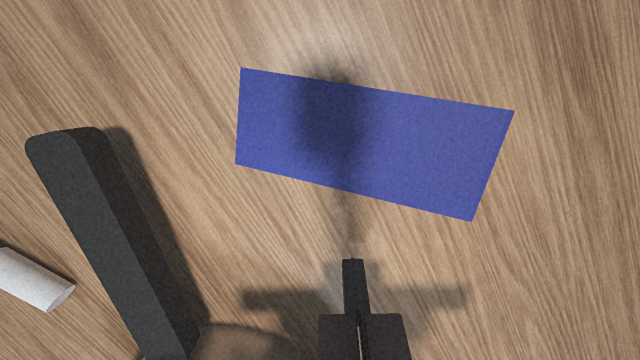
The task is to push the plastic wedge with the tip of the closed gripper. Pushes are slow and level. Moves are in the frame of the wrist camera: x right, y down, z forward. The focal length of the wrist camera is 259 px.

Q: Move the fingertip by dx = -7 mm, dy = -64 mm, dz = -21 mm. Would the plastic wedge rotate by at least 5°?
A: Yes
